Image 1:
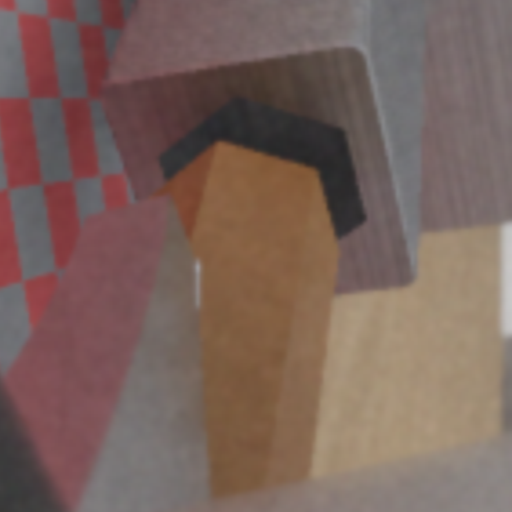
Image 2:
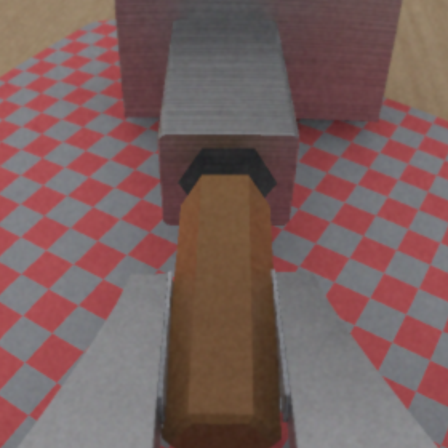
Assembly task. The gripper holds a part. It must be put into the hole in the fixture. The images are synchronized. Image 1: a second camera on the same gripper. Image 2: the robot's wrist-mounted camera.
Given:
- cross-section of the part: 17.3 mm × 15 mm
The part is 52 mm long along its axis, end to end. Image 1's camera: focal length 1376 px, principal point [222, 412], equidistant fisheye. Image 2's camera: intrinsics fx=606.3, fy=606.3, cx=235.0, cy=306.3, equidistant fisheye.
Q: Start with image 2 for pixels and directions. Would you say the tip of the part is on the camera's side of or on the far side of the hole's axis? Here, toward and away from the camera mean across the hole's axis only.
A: far side
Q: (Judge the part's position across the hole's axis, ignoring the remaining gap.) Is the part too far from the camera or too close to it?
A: Too far from the camera, by 1 mm.
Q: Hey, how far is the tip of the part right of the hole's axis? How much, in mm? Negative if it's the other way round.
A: -1
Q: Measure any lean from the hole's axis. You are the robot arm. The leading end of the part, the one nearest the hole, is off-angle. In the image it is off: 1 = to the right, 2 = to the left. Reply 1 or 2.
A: 1
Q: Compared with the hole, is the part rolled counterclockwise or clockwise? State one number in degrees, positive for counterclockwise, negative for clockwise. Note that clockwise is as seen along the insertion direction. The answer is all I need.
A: +1
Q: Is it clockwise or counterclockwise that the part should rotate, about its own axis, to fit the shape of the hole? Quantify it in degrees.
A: 1° clockwise
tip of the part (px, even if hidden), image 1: [246, 217]
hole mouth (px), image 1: [263, 188]
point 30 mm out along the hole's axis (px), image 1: [219, 417]
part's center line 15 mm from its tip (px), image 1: [222, 323]
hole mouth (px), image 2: [227, 182]
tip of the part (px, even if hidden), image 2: [225, 202]
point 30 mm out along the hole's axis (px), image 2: [230, 297]
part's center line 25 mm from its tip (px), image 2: [223, 300]
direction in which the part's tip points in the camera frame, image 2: [0.00, -0.78, 0.63]
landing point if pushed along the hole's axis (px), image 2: [225, 185]
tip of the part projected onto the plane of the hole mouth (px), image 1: [252, 185]
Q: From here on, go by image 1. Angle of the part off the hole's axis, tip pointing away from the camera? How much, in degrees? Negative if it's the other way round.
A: +1
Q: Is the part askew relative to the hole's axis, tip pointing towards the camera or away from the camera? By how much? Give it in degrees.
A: 1° away
